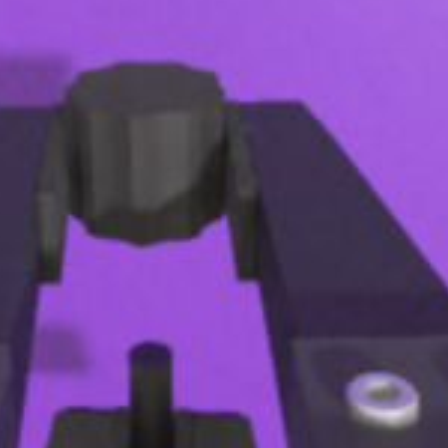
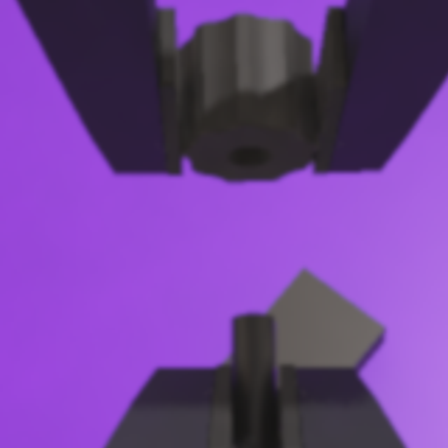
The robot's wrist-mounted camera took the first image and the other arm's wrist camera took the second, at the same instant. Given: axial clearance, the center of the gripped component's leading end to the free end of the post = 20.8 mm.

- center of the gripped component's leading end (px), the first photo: (147, 211)
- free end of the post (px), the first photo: (150, 353)
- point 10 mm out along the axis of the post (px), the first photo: (148, 282)
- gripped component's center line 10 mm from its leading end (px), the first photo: (145, 129)
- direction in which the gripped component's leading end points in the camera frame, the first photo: [0.03, 0.93, 0.37]
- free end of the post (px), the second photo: (252, 319)
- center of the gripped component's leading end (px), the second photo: (249, 156)
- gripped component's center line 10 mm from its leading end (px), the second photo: (247, 85)
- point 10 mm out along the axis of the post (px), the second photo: (250, 244)
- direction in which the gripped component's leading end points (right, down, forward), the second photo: [0.02, 0.98, -0.22]
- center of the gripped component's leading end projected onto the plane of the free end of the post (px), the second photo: (253, 312)
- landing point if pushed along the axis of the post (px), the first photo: (150, 366)
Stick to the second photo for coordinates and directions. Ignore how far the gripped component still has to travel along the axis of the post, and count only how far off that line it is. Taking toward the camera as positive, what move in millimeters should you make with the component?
-3 mm
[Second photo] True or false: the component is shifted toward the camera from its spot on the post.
True
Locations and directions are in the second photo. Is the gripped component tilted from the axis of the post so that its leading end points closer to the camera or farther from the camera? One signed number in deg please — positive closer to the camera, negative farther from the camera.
0.0
